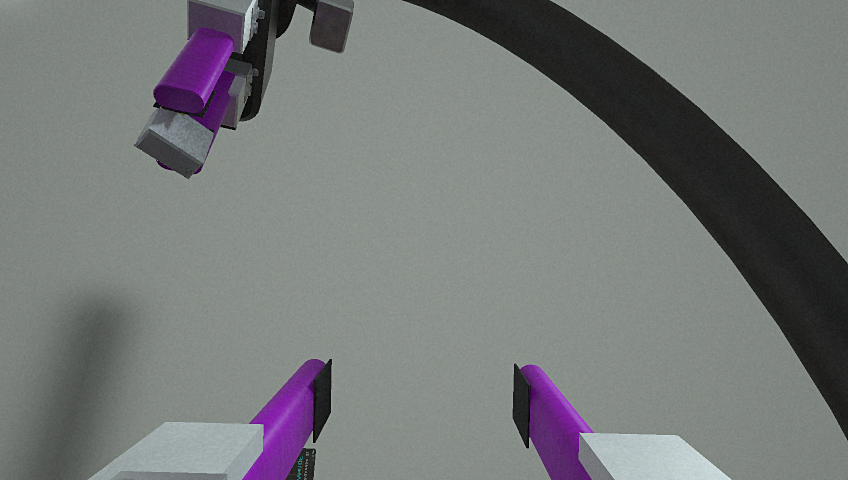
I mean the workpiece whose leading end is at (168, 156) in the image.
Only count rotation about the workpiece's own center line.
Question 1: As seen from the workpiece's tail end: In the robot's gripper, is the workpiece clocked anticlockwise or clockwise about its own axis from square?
anticlockwise
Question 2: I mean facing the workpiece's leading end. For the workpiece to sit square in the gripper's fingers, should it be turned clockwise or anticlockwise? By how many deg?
31° anticlockwise
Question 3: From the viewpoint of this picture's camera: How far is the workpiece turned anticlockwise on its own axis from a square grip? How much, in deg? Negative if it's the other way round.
-31
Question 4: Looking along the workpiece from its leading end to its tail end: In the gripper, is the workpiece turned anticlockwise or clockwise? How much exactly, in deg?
31° clockwise
